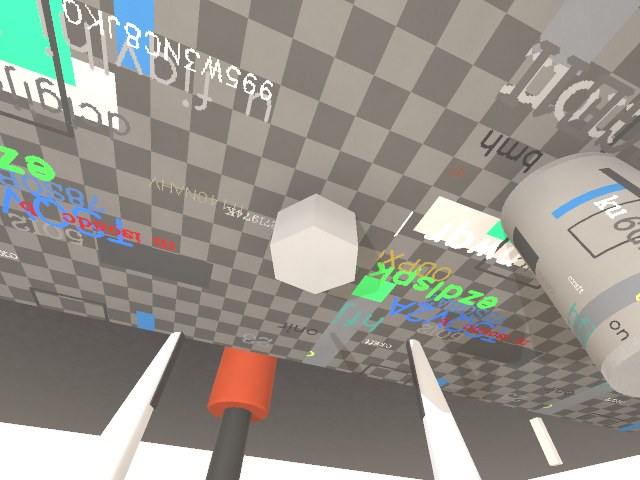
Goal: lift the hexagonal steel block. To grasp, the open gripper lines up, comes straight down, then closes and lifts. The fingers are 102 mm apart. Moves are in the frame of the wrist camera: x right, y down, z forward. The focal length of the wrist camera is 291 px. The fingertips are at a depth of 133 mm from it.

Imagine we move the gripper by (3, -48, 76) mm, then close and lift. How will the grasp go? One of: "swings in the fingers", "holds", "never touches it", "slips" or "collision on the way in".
holds

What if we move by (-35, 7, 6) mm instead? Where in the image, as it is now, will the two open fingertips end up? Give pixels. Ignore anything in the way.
(117, 344) and (328, 351)

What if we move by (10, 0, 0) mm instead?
(207, 334) and (429, 341)

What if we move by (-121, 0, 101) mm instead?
(92, 294) and (217, 297)

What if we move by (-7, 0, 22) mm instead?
(191, 321) and (381, 327)
